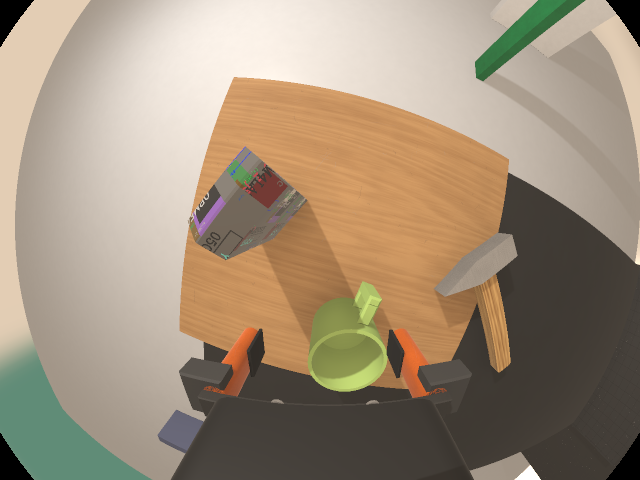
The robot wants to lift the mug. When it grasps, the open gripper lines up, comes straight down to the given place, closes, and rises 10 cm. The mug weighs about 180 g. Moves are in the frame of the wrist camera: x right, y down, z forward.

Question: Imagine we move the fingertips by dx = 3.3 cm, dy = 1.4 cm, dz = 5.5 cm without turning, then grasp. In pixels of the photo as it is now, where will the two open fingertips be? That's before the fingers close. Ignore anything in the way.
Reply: [318, 330] and [405, 327]

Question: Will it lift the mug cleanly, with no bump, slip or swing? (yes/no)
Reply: no

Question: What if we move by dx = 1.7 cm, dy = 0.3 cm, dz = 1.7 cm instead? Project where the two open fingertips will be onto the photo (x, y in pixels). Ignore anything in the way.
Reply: [293, 335] and [403, 333]

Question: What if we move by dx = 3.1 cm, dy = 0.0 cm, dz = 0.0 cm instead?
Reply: [313, 342] and [431, 336]

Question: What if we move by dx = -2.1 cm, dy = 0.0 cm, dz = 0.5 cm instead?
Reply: [235, 335] and [353, 340]

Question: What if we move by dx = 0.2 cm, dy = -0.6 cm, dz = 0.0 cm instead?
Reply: [266, 333] and [391, 333]
